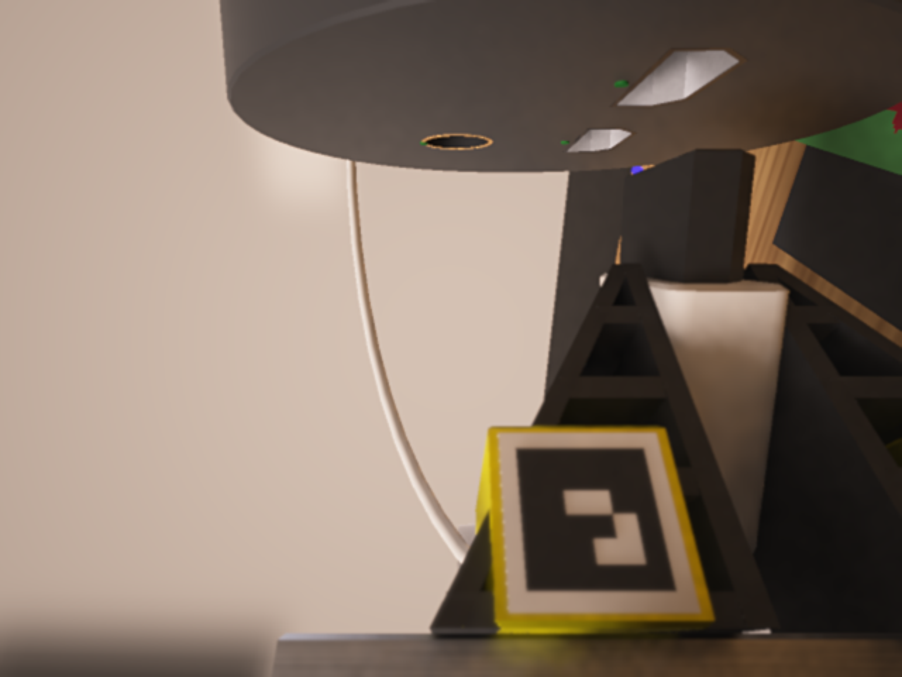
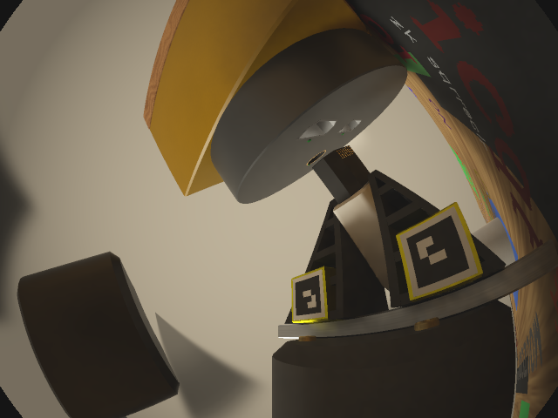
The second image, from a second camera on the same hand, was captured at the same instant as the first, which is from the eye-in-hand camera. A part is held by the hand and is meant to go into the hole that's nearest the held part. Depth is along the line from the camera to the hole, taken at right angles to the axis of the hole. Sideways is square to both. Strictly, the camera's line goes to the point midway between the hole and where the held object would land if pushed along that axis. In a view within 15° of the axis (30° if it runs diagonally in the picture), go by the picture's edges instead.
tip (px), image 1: (687, 164)
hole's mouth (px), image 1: (674, 82)
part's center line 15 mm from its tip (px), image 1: (677, 272)
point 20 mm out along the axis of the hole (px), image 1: (663, 220)
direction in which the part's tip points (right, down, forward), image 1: [0.00, -0.98, -0.19]
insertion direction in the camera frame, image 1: [0.00, -0.98, -0.19]
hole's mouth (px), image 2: (320, 128)
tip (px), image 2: (333, 154)
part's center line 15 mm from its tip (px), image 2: (357, 186)
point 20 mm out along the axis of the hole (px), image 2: (350, 166)
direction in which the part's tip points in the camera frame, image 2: [-0.58, -0.81, 0.07]
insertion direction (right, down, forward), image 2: [-0.58, -0.81, 0.07]
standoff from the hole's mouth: 12.7 mm
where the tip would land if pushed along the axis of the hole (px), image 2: (313, 129)
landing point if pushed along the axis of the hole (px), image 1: (695, 66)
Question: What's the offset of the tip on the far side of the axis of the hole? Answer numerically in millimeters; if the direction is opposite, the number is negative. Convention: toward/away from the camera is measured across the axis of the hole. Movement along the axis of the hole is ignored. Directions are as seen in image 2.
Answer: -6.0
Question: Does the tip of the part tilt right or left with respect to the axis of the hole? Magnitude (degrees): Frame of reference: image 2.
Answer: 0°
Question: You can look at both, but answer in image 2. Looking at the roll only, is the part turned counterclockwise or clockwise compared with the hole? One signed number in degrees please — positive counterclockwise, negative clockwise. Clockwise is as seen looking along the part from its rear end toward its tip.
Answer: -2
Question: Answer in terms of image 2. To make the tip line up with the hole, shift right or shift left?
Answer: right
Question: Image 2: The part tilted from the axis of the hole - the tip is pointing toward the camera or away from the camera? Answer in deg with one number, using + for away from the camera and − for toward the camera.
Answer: 0
